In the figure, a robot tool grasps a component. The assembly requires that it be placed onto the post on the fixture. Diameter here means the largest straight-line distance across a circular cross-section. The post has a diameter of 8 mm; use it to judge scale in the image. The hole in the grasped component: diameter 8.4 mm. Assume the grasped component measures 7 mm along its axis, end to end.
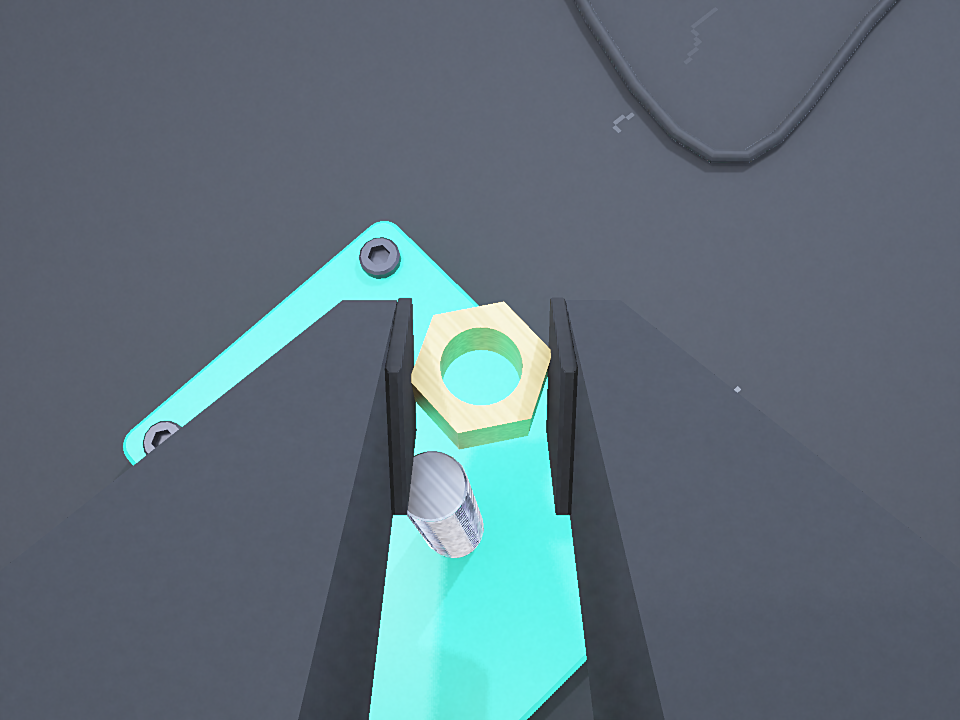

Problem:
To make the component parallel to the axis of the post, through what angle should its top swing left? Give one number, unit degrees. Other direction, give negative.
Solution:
+4
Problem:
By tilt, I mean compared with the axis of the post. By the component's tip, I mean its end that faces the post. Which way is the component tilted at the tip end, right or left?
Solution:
Left
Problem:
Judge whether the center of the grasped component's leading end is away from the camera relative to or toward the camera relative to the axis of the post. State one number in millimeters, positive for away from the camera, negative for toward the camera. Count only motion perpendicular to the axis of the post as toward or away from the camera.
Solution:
+7.9
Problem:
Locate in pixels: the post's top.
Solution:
[431, 485]
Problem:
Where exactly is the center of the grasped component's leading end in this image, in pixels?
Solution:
[481, 386]
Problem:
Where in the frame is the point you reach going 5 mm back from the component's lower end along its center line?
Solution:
[481, 371]
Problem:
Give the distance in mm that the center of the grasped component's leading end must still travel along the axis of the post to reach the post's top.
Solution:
Hard to tell when looking along the axis: roughly 0 to 9 mm. A look from the side would help.
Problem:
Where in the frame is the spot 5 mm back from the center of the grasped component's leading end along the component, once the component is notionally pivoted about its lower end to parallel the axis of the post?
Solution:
[478, 372]
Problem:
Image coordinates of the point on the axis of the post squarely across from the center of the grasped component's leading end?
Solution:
[428, 480]
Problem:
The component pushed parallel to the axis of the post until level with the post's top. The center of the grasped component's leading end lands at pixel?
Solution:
[482, 393]
